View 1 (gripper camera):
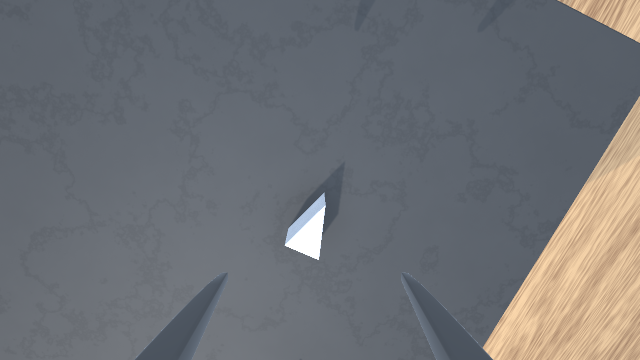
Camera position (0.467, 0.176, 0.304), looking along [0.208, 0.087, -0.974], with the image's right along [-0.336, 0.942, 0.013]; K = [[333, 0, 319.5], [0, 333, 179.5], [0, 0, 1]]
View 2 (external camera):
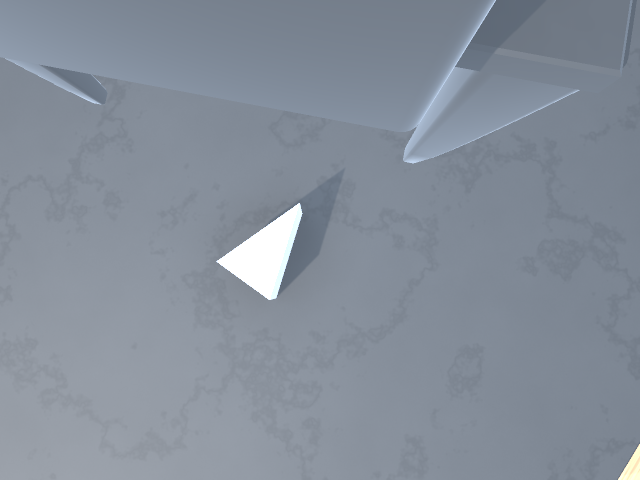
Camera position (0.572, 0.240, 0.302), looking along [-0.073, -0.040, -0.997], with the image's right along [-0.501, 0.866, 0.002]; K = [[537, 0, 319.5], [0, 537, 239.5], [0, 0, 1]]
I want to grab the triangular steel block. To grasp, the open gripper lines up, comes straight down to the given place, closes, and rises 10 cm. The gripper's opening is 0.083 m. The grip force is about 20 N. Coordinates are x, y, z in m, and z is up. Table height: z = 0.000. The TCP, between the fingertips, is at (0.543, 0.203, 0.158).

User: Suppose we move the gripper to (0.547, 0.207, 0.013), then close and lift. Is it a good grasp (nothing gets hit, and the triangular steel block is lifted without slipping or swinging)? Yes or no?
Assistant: Yes
